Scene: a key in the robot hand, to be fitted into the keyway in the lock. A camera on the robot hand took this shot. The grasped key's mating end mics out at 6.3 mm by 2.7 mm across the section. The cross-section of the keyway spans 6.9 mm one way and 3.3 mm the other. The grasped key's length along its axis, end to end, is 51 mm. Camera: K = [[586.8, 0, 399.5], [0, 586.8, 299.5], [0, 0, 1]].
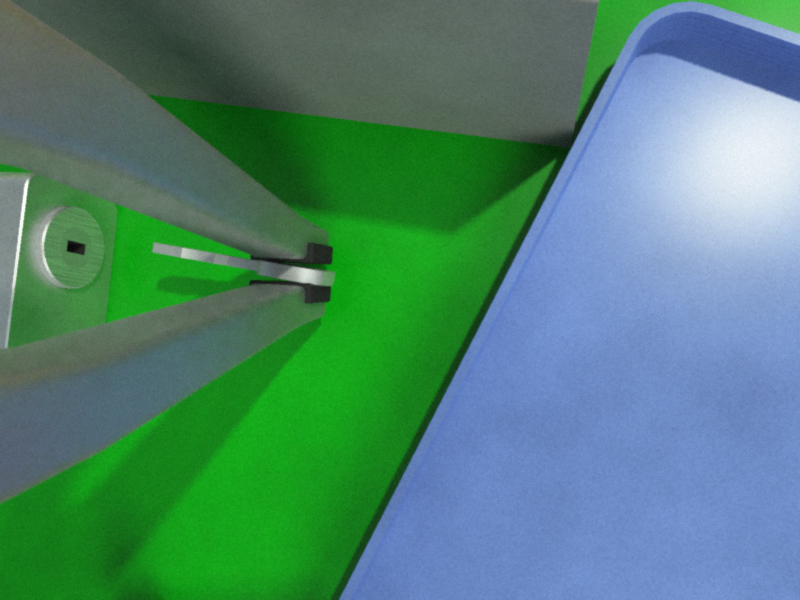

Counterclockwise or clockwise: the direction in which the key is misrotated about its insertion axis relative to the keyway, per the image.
counterclockwise
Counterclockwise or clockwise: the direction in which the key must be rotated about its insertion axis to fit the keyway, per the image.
clockwise
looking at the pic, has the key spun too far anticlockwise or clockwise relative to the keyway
anticlockwise
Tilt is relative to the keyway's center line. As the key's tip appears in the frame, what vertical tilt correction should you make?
Tip tilted down
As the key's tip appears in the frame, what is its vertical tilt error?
Tip tilted up
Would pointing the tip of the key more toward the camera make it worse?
Yes
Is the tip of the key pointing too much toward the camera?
Yes
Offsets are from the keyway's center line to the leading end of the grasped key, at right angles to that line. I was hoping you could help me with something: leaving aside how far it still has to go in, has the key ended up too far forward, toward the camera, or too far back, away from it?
forward
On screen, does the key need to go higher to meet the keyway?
No
